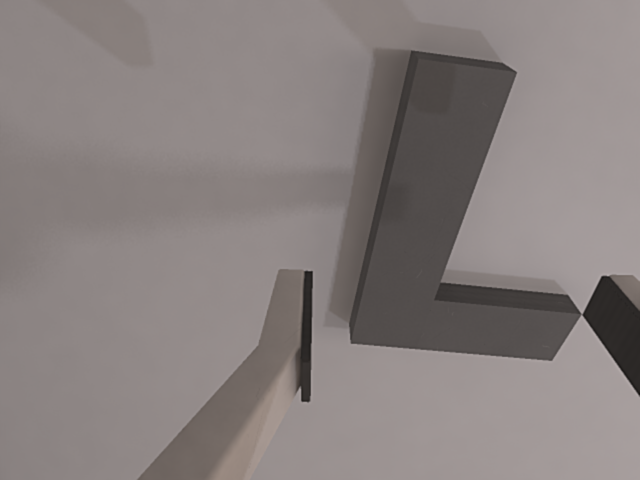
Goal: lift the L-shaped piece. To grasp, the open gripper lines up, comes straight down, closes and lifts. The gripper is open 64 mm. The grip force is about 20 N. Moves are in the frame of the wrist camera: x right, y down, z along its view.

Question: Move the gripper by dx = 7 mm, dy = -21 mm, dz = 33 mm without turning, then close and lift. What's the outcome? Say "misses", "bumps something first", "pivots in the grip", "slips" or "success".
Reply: misses

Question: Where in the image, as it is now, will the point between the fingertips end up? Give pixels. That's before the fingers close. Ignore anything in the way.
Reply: (440, 209)

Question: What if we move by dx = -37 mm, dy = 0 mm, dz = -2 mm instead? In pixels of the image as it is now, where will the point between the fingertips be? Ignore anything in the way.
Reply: (289, 293)

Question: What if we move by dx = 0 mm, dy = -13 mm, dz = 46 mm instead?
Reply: (410, 237)

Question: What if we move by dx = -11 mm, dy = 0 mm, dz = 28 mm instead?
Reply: (384, 281)

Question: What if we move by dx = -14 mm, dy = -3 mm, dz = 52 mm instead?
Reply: (367, 266)
